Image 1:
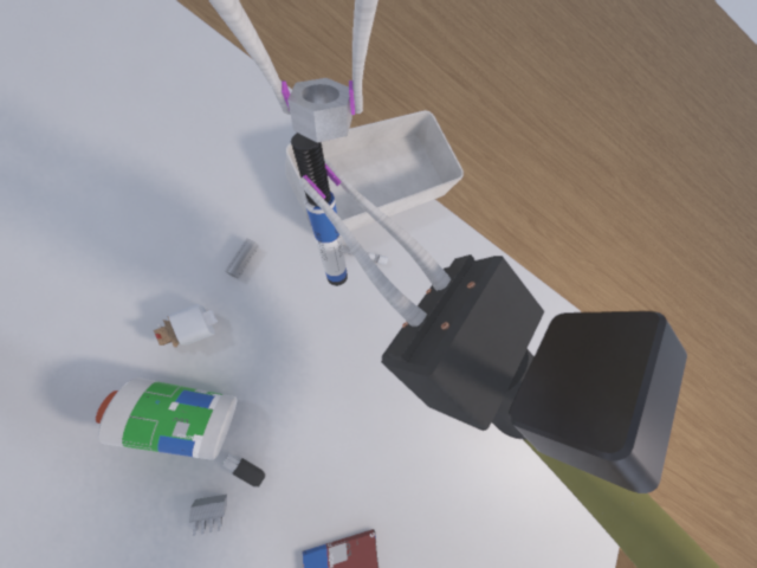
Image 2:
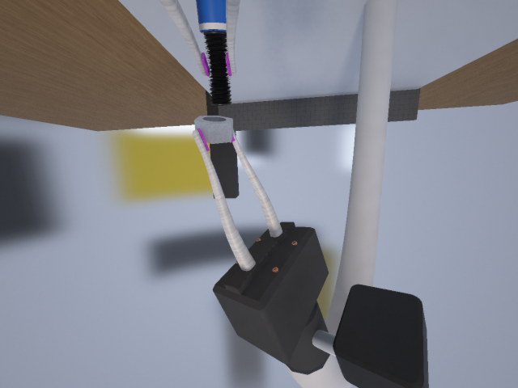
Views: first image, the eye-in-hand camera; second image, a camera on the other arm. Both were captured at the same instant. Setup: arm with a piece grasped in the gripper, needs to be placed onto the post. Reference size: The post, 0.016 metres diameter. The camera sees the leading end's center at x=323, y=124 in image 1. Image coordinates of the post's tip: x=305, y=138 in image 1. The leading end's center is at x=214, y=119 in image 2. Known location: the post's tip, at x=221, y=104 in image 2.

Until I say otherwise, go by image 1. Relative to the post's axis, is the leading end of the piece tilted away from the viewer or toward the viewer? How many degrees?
Toward, 1°
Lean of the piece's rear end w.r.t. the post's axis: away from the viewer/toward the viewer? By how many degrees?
Away, 1°
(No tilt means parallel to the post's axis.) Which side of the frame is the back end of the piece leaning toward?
Right
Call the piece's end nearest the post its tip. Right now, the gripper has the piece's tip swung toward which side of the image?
Left
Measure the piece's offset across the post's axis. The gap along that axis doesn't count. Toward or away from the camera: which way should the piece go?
Away from the camera
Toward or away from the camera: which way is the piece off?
Toward the camera
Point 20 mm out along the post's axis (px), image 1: x=295, y=96
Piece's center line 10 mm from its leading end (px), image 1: x=321, y=102
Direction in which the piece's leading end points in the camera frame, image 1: [-0.04, 0.50, 0.86]
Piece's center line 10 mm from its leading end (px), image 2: x=215, y=133
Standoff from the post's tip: 8.3 mm
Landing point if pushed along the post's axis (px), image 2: x=213, y=106
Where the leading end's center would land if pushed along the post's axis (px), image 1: x=326, y=141
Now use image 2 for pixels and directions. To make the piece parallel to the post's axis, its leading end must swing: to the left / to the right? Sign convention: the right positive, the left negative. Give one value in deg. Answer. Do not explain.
-4
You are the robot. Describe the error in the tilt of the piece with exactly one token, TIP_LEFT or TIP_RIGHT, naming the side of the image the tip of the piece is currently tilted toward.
TIP_RIGHT
